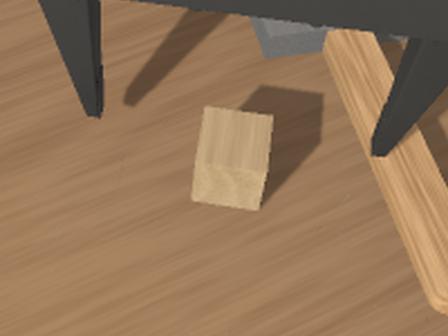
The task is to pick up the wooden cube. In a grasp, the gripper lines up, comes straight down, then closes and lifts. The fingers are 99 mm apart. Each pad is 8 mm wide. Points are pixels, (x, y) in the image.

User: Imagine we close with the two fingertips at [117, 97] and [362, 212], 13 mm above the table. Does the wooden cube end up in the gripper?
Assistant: Yes.
